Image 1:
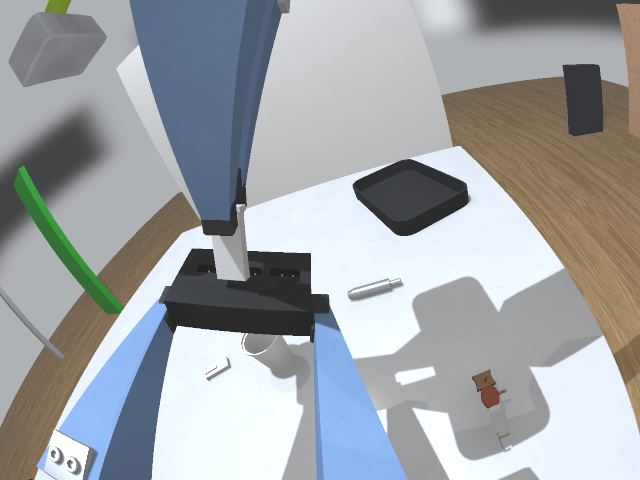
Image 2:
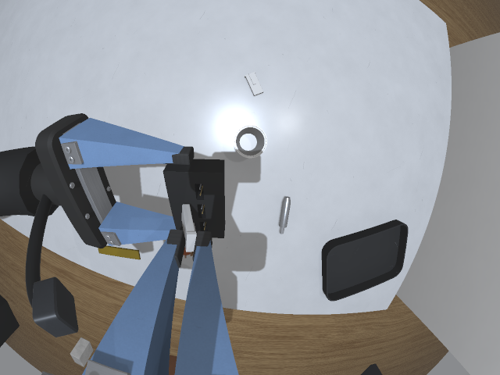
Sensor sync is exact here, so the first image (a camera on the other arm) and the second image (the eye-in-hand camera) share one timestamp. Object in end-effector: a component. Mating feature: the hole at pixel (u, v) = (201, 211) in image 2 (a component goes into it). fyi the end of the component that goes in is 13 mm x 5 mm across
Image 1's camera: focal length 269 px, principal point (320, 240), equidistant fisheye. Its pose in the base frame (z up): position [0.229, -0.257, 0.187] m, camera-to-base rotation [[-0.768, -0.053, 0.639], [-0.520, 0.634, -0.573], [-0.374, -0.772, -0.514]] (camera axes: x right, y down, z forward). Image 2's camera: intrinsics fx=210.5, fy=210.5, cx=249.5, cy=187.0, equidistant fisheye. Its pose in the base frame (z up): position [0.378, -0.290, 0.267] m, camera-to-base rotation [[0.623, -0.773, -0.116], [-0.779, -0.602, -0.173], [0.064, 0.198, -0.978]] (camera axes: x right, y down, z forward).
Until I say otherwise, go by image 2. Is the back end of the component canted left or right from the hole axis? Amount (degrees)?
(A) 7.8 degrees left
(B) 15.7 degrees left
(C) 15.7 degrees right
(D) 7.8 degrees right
C
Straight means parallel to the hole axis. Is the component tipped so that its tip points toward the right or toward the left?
Its tip points toward the left.
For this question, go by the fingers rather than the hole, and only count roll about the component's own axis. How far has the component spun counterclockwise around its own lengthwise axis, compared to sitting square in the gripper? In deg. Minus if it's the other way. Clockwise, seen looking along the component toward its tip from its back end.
-9.9
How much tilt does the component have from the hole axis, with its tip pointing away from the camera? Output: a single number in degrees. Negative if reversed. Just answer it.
9.3
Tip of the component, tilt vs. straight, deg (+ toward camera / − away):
-9.3°
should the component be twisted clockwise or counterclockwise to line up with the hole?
counterclockwise
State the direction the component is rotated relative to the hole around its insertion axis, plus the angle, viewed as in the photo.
clockwise, 10.6°
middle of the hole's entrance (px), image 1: (246, 270)
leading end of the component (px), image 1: (233, 278)
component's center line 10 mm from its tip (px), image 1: (230, 254)
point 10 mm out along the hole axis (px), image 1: (244, 252)
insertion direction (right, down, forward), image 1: [-0.07, 0.84, 0.54]
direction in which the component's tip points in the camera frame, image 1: [0.02, 0.96, 0.27]
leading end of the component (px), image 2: (185, 211)
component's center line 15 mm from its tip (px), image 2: (187, 226)
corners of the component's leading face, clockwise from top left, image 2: (182, 204), (189, 204), (188, 219), (181, 219)
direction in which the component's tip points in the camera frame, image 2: [-0.34, -0.52, 0.78]
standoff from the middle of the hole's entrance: 4 mm
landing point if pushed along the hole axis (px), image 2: (186, 207)
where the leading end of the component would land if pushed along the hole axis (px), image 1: (235, 286)
